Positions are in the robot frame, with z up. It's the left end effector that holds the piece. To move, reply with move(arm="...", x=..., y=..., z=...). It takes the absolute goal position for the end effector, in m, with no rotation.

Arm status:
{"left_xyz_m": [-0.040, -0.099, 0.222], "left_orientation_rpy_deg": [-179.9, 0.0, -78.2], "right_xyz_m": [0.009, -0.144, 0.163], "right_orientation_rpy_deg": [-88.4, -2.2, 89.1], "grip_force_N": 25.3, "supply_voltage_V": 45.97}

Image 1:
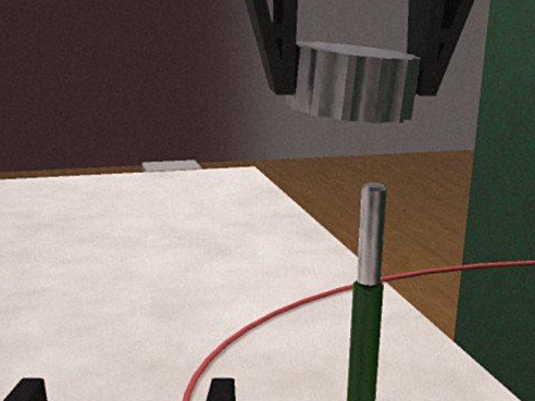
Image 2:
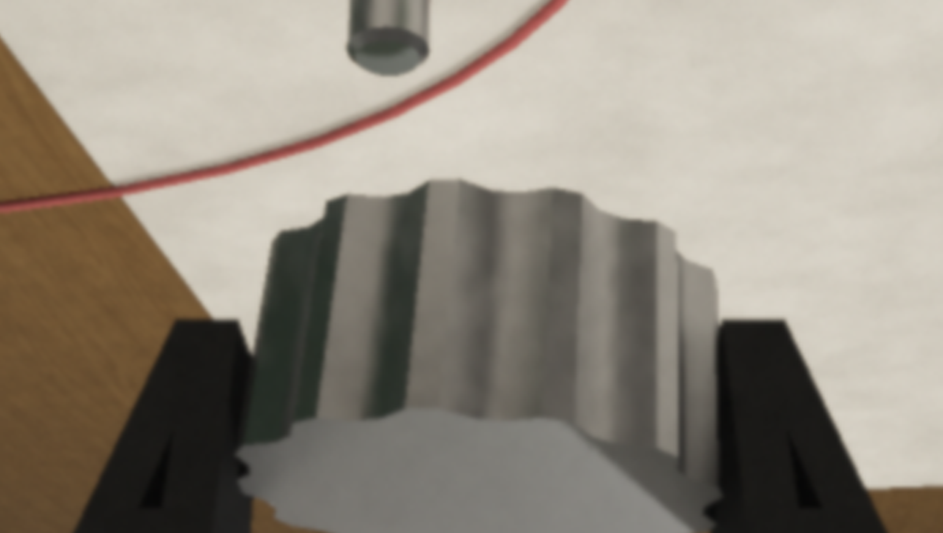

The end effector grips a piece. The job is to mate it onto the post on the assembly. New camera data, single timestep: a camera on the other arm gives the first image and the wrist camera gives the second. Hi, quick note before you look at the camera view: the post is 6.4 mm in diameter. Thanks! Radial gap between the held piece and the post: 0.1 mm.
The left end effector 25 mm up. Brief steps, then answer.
Now at [-0.040, -0.099, 0.222]
Move by [0.000, 0.000, 0.025]
x: -0.040 + 0.000 = -0.040
y: -0.099 + 0.000 = -0.099
z: 0.222 + 0.025 = 0.247
So: move(arm="left", x=-0.040, y=-0.099, z=0.247)
